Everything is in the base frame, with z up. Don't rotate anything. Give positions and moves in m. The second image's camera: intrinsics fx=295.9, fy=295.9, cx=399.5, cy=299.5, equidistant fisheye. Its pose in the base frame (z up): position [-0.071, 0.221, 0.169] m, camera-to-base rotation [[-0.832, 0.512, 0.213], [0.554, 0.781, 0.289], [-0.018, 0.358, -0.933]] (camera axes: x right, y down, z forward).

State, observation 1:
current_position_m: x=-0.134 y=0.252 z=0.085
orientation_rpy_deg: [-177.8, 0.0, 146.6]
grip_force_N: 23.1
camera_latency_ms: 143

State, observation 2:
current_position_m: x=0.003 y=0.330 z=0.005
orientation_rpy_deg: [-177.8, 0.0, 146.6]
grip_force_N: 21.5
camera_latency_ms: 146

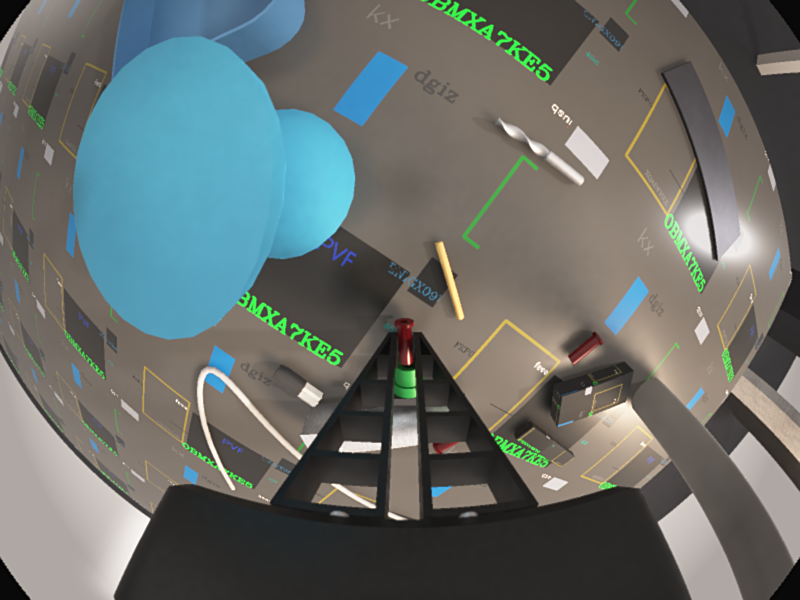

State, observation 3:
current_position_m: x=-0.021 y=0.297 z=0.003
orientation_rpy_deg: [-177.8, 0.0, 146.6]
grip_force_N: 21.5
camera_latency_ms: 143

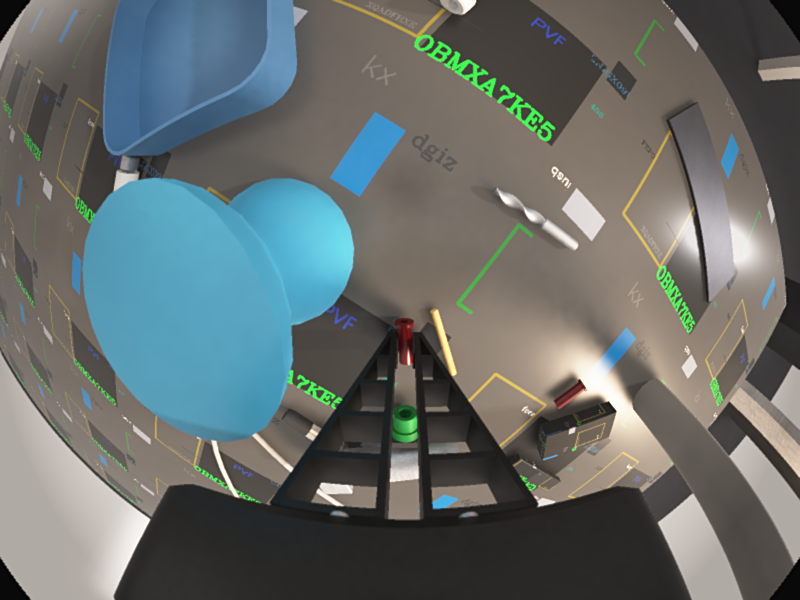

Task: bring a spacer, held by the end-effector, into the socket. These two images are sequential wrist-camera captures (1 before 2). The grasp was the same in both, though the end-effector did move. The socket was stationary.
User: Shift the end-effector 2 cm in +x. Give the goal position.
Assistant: x=-0.001 y=0.297 z=0.003
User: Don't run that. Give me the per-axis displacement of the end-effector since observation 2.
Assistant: x=-0.024 y=-0.033 z=-0.002
